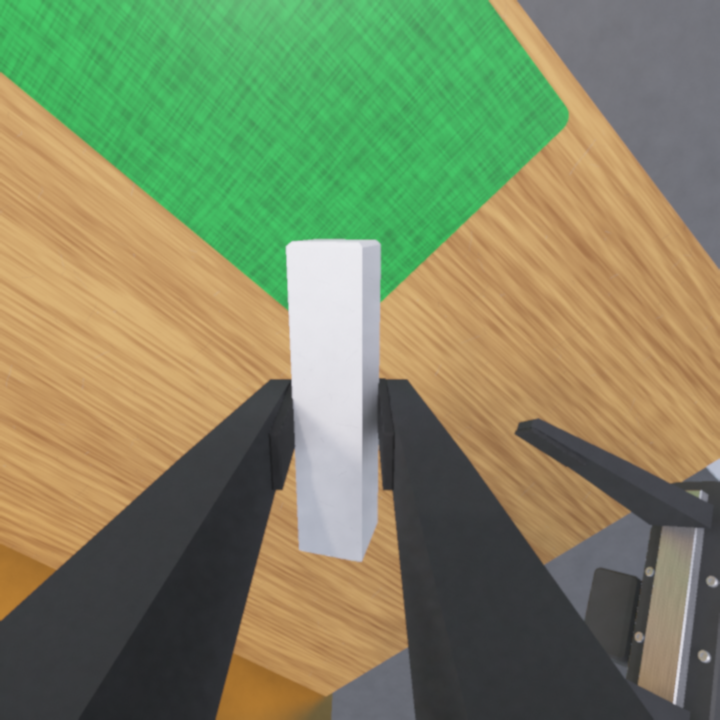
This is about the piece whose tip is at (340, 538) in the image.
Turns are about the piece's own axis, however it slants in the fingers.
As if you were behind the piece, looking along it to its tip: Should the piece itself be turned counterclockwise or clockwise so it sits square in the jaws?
Counterclockwise
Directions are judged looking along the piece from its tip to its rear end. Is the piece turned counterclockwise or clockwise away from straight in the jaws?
Counterclockwise
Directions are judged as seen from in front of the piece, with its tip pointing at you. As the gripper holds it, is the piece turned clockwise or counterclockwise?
Counterclockwise
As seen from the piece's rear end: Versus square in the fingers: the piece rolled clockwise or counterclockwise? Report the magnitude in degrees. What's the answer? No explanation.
Clockwise, 15°
